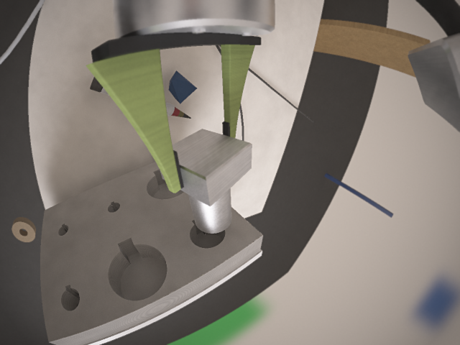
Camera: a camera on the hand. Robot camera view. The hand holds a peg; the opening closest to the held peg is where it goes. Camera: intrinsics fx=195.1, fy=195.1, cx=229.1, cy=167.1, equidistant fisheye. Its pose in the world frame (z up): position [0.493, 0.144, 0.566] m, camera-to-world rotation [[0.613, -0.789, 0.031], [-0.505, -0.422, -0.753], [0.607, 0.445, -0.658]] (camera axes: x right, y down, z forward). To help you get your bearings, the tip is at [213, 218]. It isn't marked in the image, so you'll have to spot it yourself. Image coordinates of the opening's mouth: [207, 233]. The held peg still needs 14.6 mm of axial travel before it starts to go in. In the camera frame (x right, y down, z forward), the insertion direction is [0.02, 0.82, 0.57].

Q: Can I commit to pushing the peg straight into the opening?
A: No. Turn the peg 16° clockwise, as seen from its tail end. Move the peg 7 mm to the left and 3 mm nearer to the camera. Then guide it straight in.
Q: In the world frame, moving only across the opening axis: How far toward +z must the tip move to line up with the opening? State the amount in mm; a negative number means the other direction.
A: 0
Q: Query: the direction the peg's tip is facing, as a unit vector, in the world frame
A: [-0.60, -0.80, 0.00]
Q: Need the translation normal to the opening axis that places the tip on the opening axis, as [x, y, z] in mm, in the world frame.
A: [-5.9, 4.6, -0.3]
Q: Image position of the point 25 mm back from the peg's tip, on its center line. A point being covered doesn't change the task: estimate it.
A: [210, 197]
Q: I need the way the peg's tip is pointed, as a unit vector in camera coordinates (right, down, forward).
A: [0.04, 0.81, 0.58]
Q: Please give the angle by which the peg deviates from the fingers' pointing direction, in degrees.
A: 1
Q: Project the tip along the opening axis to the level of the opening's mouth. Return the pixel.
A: [214, 229]
